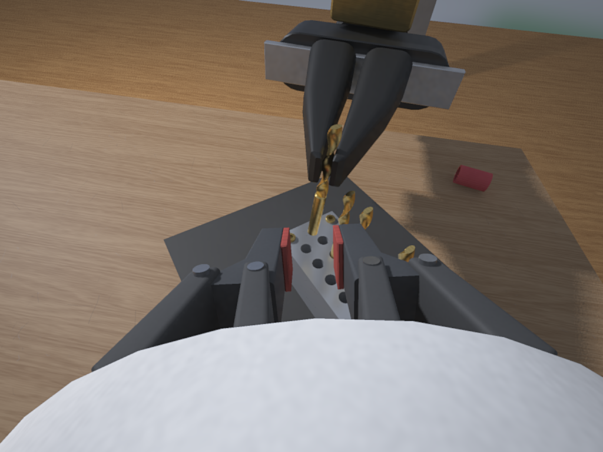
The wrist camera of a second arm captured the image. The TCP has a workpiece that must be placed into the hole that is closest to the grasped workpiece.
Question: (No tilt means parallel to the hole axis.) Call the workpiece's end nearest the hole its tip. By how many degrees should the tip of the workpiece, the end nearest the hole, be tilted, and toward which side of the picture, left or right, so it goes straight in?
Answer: 3° to the right
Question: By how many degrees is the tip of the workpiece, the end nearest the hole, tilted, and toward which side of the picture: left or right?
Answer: 3° to the left
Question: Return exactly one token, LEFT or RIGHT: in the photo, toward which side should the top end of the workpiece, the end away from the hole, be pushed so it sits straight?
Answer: LEFT
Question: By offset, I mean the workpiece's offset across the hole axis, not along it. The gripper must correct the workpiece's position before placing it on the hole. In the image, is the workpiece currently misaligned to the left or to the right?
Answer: To the right
